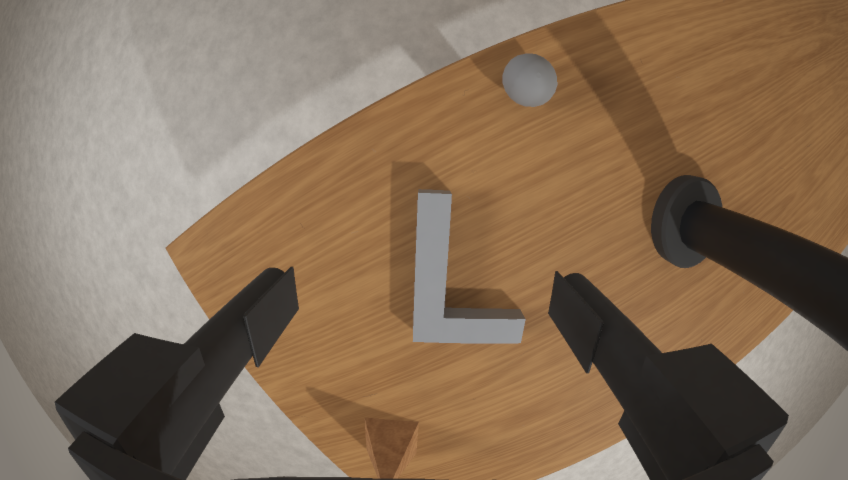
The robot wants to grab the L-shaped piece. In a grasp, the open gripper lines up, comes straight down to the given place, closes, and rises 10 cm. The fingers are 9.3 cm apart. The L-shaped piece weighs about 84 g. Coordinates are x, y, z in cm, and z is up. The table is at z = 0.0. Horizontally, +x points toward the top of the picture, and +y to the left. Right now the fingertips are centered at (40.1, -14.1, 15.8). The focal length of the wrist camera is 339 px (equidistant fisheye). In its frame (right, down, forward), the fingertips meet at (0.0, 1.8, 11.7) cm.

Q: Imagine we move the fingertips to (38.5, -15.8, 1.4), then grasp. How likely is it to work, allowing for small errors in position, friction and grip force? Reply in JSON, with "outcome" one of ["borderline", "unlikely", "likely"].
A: {"outcome": "likely"}
